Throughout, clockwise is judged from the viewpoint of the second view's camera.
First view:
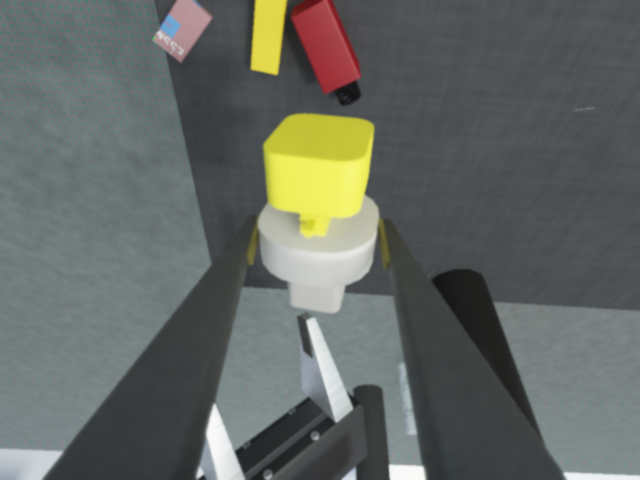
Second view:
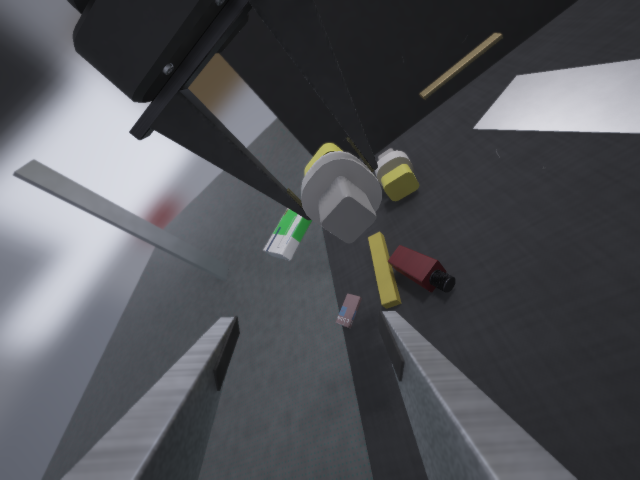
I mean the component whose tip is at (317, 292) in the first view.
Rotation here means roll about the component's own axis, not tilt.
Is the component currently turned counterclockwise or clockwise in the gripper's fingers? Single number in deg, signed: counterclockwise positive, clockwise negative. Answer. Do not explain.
11

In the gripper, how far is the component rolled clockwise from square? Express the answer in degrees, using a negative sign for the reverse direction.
-11
